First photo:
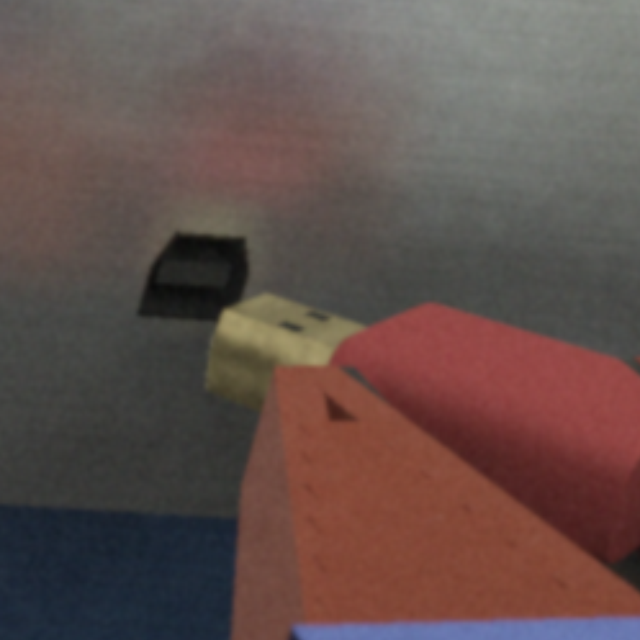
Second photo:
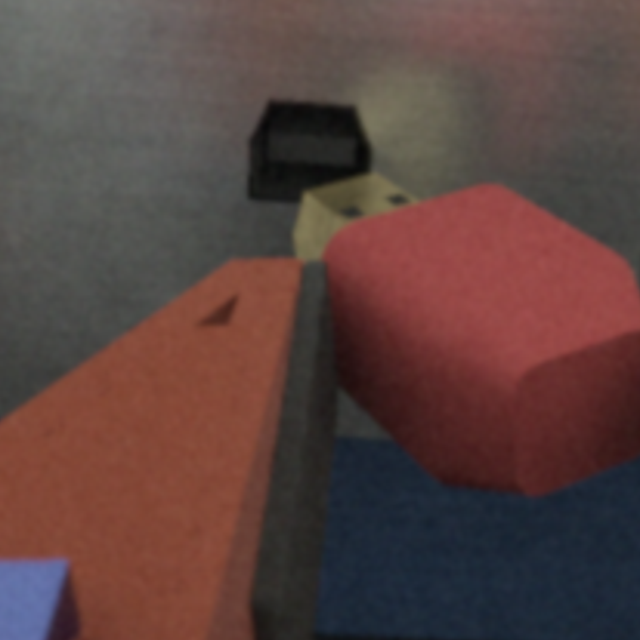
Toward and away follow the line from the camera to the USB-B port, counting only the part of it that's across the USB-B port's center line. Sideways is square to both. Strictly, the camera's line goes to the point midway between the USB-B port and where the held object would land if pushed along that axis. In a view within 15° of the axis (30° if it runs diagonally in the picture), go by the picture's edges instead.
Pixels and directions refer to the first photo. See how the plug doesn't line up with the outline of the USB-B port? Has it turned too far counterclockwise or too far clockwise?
counterclockwise
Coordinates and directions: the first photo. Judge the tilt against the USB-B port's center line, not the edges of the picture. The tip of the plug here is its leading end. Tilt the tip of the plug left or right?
Right
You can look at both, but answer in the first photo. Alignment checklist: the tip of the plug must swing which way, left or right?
right
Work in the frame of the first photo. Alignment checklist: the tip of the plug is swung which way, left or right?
left
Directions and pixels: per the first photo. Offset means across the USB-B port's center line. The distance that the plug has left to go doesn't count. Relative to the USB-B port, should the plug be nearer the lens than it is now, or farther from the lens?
Nearer
